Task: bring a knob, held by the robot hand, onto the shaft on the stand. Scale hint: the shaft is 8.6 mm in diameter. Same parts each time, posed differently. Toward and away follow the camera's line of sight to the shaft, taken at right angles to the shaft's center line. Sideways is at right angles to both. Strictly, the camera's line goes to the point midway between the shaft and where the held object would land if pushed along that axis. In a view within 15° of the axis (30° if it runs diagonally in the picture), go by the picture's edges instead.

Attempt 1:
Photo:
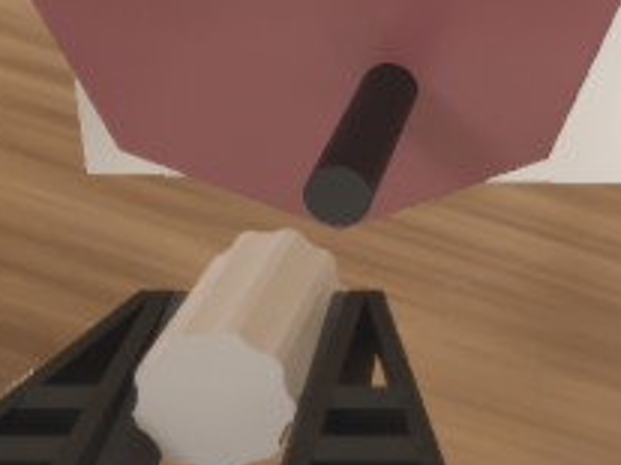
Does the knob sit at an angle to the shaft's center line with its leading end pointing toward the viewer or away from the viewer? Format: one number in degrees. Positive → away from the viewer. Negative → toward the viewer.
+4.4
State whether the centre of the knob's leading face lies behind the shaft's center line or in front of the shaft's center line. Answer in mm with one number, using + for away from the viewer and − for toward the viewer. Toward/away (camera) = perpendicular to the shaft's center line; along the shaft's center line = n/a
-4.1
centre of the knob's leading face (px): x=277, y=289

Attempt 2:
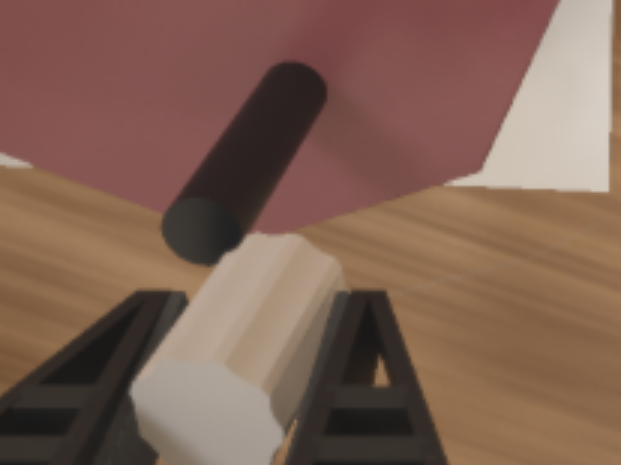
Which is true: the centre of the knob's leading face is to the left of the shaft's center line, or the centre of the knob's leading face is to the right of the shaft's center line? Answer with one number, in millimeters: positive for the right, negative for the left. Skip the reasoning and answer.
+10.4
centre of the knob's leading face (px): x=287, y=286

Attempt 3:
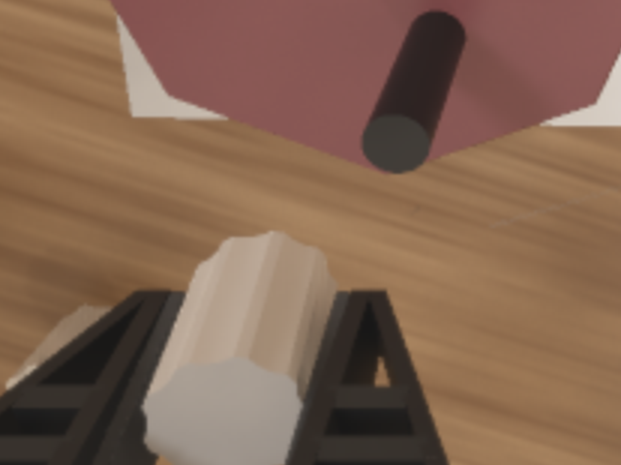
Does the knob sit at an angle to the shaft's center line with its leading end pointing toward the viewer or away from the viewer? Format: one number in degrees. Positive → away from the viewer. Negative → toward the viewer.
+3.1
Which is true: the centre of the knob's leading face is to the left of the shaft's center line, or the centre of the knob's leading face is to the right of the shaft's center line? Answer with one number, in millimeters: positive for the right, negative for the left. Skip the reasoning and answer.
-6.9
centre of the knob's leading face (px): x=266, y=286
